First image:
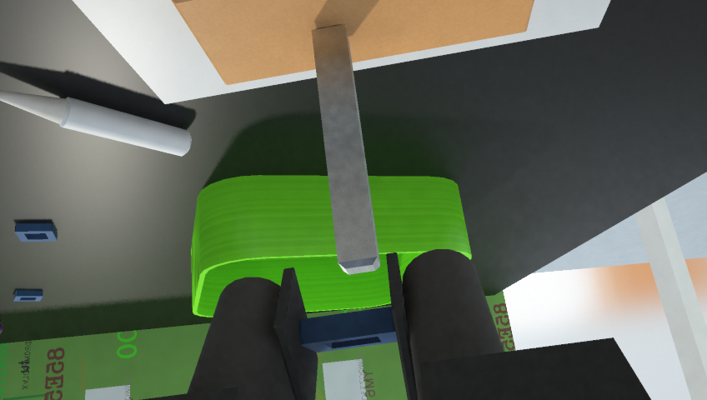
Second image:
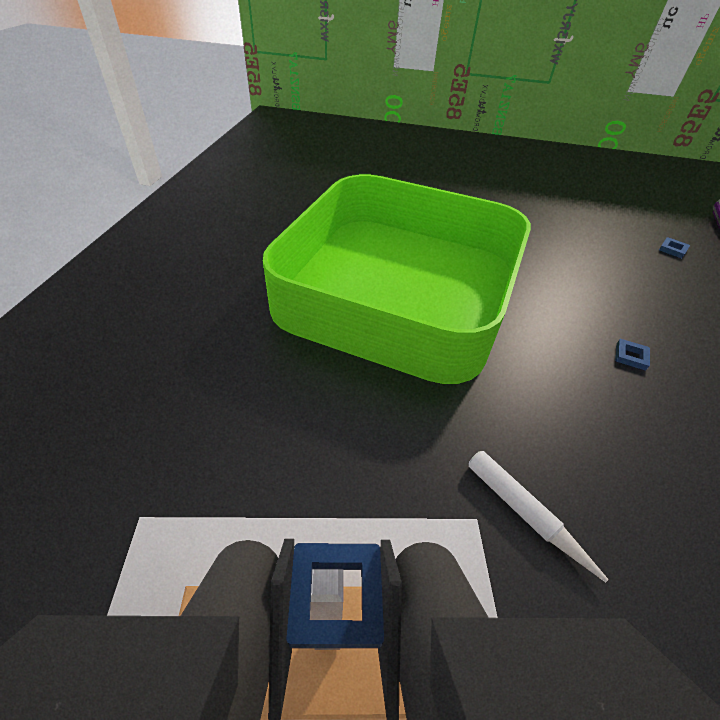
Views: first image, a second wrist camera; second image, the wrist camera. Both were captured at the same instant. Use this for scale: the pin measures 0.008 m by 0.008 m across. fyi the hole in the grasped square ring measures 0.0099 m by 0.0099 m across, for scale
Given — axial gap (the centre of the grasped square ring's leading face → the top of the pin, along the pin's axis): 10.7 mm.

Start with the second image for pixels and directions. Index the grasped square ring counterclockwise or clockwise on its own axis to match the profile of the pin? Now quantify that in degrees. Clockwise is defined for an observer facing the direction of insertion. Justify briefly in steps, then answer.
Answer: Across its leading end, its midline runs from (292, 596) to (380, 596)
Matched to the pin, that would run from (292, 596) to (380, 596)
So it's rolled about 0°
So: 0°
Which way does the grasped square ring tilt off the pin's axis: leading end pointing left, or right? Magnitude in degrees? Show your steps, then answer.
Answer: Leading end at (336, 596)
10 mm back along its center line: (336, 581)
If it were straight, that would be at (336, 581)
The difference has a component of 0.0 px left
At about 5.59 px/mm, that's 0.0 / 5.59 = 0.0 mm
Its back end leans asin(0.0 / 10) = 0° that way
So: 0°
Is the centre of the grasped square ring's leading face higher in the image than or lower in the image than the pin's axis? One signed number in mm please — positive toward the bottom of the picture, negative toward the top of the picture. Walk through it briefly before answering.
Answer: Leading end at (336, 596), pin at (325, 580)
Gap along the axis ≈ 10.7 mm
Pushed straight on, it lands at (336, 610)
Its miss has a component of 29.7 px toward the bottom of the picture
Scale that way ≈ 5.07 px/mm
Offset = 29.7 / 5.07 = 5.9 mm
So: 5.9
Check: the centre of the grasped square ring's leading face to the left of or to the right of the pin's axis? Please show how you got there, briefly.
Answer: Leading end at (336, 596), pin at (325, 580)
Gap along the axis ≈ 10.7 mm
Pushed straight on, it lands at (336, 610)
Its miss has a component of 11.5 px right
Scale that way ≈ 4.58 px/mm
Offset = 11.5 / 4.58 = 2.5 mm
So: right
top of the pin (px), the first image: (360, 269)
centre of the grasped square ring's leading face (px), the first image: (351, 319)
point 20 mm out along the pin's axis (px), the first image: (373, 369)
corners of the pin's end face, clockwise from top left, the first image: (345, 268), (372, 264), (375, 270), (348, 274)
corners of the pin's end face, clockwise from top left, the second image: (313, 567), (338, 567), (337, 594), (312, 594)
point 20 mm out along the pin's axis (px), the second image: (324, 548)
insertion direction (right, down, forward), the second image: [-0.03, 0.68, 0.73]
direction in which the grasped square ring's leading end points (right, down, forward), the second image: [-0.03, 0.68, 0.73]
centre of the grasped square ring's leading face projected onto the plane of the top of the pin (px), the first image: (344, 265)
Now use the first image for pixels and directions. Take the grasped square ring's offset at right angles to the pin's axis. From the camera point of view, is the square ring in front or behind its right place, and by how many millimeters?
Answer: In front, 5.6 mm
